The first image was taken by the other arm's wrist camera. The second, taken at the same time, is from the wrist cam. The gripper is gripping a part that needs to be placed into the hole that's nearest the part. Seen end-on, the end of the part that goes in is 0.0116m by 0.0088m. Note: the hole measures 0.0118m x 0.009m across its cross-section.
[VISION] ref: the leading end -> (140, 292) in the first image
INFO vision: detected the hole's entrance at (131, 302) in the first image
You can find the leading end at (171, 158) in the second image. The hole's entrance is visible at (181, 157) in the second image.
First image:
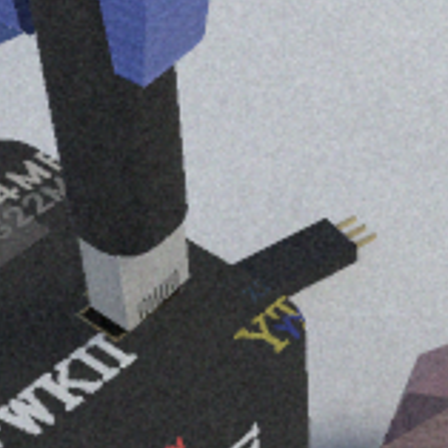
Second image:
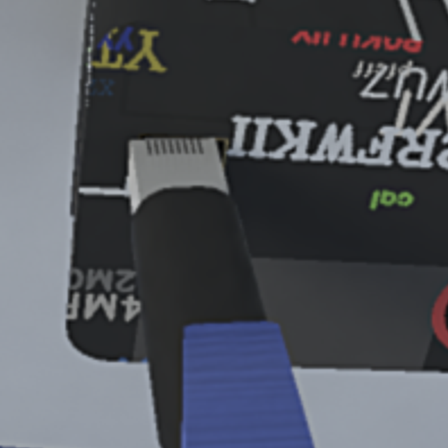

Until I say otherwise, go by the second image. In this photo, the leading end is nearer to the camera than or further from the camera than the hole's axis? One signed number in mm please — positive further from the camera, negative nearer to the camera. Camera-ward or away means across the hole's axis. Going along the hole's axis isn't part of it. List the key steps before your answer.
The second image: leading end at (171, 158), hole at (181, 157)
The first image: leading end at (140, 292), hole at (131, 302)
Let g be the gap along the axis, d the offset away from the second image's camera, and s the offset to the right in the second image
s ≈ -1.4 mm
In the second image it looks 0.1 mm out along the axis: 0.64 g + 0.77 d = 0.1
In the first image it looks 1.4 mm across the axis (right is positive): -0.73 d - 0.69 s = 1.4
Solving: g = 0.9 mm, d = -0.6 mm
Answer: -0.6
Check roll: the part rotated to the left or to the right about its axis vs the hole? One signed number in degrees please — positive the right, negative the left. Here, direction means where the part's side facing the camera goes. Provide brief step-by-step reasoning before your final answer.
Across its leading end, its midline runs from (129, 159) to (212, 157)
Matched to the hole, that would run from (129, 157) to (212, 158)
So it's rolled about 2° to the left
Answer: -2
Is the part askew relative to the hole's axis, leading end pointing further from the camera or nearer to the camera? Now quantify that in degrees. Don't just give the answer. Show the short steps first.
If it were straight, the part would be seen about 40° from end-on
It's seen about 34° from end-on
Its tail end leans 40 - 34 = 6° nearer to the camera, so its leading end points further from the camera
Answer: 6 deg further
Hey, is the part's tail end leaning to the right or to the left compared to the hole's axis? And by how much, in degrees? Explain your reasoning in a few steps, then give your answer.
Leading end at (171, 158)
30 mm back along its center line: (199, 302)
If it were straight, that would be at (176, 323)
The difference has a component of 23.9 px to the right
At about 8.56 px/mm, that's 23.9 / 8.56 = 2.8 mm
Its tail end leans asin(2.8 / 30) = 5° that way, so its leading end points to the left
Answer: 5 deg right
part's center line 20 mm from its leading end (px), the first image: (126, 187)
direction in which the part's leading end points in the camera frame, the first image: [-0.05, 0.57, 0.82]
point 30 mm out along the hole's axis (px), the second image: (188, 320)
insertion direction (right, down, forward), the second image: [-0.10, -0.51, 0.86]
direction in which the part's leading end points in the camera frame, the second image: [-0.19, -0.41, 0.89]
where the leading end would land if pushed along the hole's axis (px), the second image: (171, 154)
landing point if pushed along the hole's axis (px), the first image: (141, 297)
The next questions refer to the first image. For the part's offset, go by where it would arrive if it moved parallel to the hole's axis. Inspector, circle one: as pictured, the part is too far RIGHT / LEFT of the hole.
Right
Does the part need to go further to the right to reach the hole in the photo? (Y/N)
N
